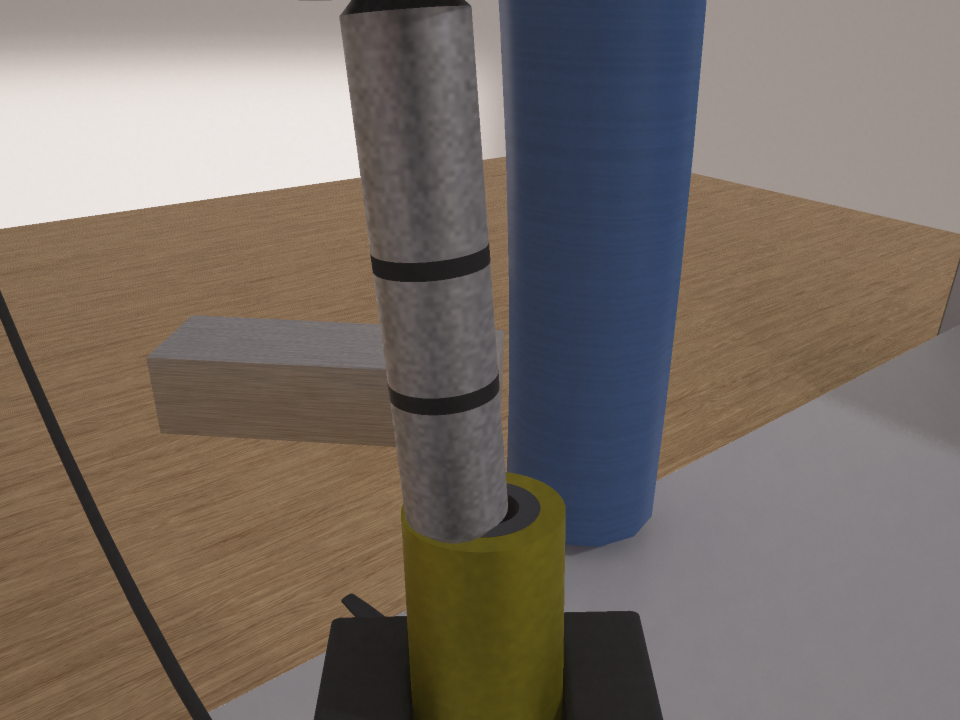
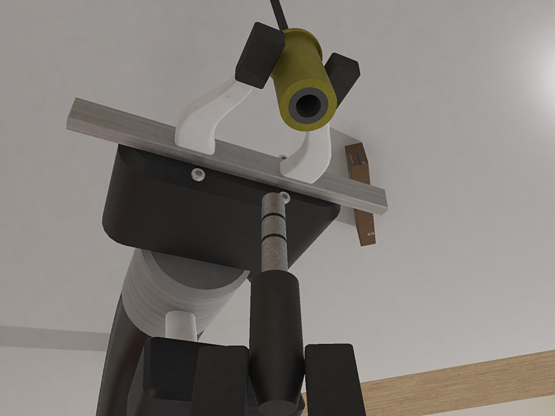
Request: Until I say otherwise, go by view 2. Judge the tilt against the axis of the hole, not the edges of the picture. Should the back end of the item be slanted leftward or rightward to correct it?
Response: It should be slanted rightward.
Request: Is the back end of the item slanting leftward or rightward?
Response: It slants leftward.
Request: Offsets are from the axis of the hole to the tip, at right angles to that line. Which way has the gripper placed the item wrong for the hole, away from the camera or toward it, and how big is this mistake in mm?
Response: Away from the camera, 19.0 mm.
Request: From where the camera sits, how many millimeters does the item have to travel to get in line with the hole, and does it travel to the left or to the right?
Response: 14.8 mm, to the right
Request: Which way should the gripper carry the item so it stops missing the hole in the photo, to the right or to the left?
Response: It should carry it to the right.
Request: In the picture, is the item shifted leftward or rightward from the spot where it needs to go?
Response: It's shifted leftward.
